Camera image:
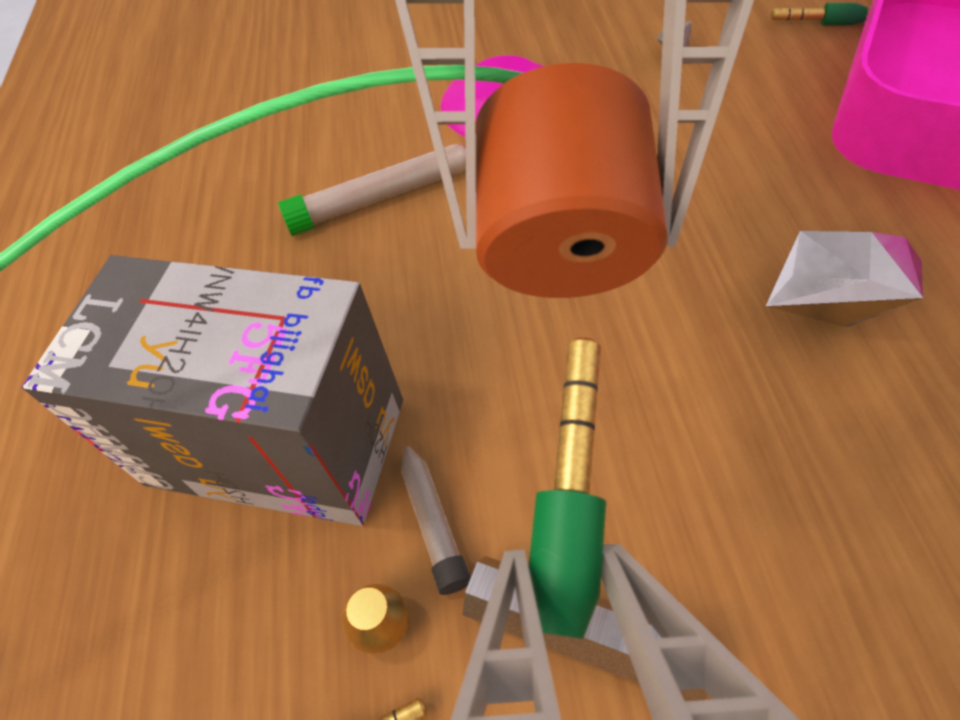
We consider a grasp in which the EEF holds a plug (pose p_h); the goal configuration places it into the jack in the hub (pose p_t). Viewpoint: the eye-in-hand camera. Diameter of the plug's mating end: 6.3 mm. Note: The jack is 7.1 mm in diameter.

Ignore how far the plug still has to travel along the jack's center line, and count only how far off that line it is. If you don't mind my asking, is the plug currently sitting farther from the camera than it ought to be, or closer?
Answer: closer
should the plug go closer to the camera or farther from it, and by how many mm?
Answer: farther from the camera, 1 mm
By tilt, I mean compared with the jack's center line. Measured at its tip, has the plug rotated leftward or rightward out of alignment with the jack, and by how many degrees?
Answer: Rightward, 8.7°
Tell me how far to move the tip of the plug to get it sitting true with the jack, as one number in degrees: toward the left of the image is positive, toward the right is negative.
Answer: 8.7°
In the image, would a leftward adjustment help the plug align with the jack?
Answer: No
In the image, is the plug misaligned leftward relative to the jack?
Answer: Yes
